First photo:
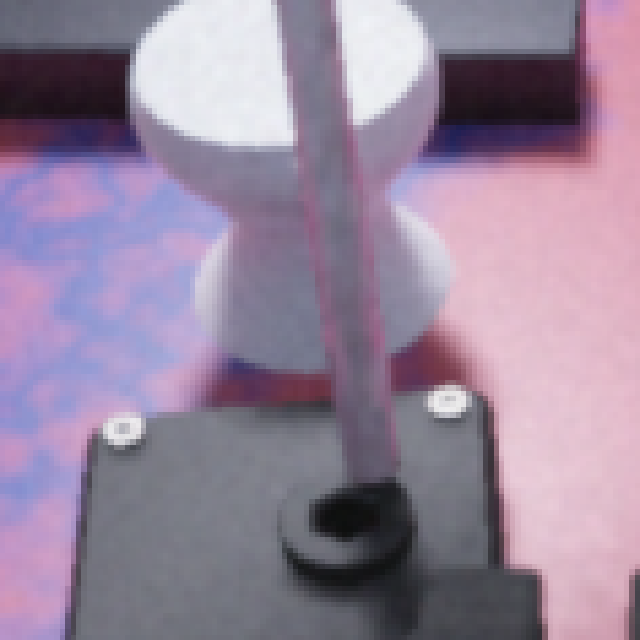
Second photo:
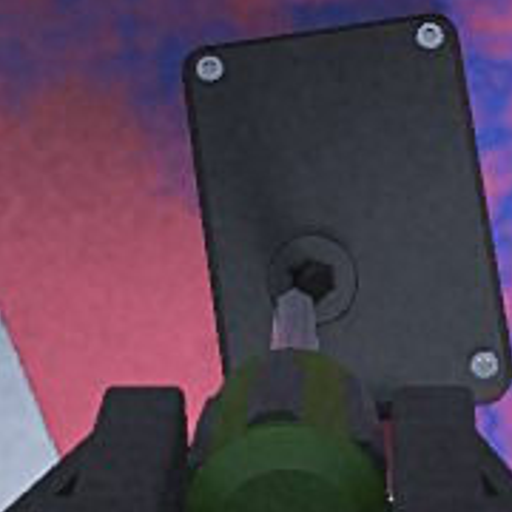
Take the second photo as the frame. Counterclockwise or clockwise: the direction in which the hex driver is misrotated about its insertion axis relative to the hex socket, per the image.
clockwise

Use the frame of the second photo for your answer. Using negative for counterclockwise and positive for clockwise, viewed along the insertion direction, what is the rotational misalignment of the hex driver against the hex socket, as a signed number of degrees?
+8.7°

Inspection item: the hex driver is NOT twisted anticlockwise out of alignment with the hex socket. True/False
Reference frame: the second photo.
True

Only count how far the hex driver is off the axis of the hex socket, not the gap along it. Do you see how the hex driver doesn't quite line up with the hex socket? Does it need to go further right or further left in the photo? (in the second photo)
It needs to go further right.

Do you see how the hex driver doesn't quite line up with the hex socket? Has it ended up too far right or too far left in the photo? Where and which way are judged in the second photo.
It's ended up too far left.

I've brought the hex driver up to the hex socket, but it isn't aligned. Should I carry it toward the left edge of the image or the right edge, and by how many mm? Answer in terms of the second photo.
The right edge, 2.8 mm

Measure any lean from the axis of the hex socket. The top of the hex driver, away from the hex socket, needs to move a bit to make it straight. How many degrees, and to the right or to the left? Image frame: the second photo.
3.5° to the left

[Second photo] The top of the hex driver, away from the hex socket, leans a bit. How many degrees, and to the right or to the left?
3.5° to the right

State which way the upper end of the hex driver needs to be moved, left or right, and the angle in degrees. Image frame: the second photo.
Left, 3.5 degrees

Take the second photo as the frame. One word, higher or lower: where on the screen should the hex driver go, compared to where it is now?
higher

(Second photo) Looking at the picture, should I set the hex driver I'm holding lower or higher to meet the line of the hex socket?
higher

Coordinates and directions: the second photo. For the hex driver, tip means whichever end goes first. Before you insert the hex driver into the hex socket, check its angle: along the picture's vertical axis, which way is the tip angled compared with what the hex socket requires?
Up

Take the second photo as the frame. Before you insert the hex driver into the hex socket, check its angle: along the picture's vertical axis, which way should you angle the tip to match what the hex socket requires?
Down
